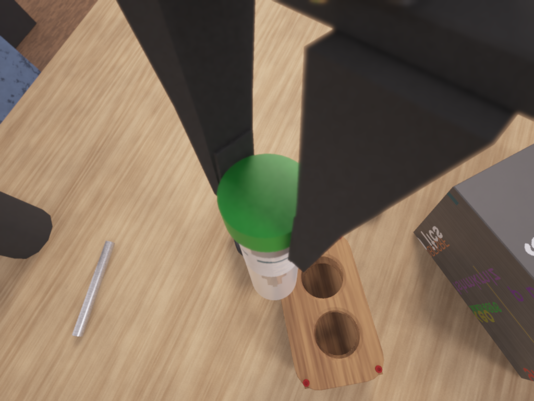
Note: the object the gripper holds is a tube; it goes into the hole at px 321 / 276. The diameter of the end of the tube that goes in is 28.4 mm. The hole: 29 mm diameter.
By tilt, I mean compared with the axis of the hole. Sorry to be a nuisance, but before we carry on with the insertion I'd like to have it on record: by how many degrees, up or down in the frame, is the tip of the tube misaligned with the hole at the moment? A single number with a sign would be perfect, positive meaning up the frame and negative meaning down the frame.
-8°

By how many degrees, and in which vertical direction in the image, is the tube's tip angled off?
8° down

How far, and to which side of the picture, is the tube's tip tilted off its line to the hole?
8° to the left

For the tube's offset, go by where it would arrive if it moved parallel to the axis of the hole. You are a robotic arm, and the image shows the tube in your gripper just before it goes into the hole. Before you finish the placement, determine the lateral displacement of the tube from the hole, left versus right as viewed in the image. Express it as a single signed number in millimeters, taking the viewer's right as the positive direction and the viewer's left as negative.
-29.7 mm

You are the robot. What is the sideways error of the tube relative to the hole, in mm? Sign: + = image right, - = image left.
-29.7 mm

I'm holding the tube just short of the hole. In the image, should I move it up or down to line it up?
up
